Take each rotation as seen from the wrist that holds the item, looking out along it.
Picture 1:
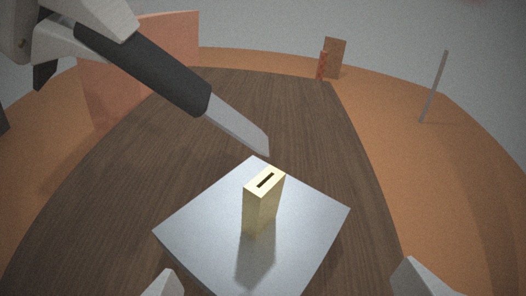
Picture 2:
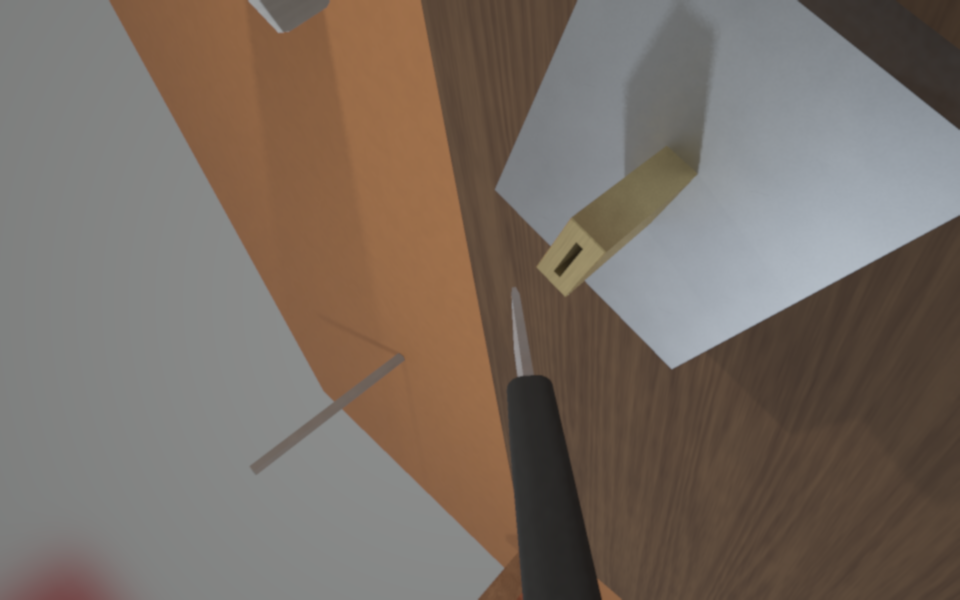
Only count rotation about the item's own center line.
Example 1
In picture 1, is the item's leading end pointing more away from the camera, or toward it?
Away

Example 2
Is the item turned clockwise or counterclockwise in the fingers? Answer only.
Counterclockwise
